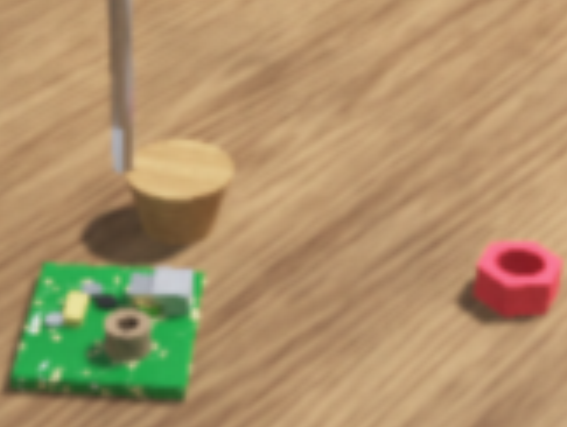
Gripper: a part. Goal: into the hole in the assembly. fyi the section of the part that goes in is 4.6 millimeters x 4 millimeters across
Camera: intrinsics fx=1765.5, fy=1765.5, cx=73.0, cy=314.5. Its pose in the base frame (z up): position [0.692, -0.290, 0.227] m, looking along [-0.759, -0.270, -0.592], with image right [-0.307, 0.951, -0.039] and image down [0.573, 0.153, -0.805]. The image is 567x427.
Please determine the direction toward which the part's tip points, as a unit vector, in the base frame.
[0.00, 0.00, -1.00]
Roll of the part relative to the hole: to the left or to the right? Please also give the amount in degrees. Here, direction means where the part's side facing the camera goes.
Can't tell exactly from this view: probably between 54° left and 7° right. A closer look or another angle would help.
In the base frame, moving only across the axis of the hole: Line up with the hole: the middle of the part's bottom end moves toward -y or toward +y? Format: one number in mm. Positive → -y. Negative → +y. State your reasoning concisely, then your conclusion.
Move to the right ≈ -0.1 mm, along [-0.30, 0.95, 0.00]
Move away from the viewer ≈ -0.2 mm, along [-0.95, -0.30, 0.00]
y: -0.1 × 0.95 + -0.2 × -0.3 = 0.0 mm
So: 0.0
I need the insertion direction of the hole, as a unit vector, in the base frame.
[0.00, 0.00, -1.00]
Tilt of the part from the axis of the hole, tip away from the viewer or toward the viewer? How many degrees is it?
0°
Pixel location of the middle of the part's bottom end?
[124, 168]
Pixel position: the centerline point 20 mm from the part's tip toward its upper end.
[121, 77]
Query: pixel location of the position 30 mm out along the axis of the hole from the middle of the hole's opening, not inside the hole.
[124, 200]
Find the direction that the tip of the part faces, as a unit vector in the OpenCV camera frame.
[0.04, 0.81, 0.59]
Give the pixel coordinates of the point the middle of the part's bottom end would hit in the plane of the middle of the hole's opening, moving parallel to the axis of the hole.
[128, 322]
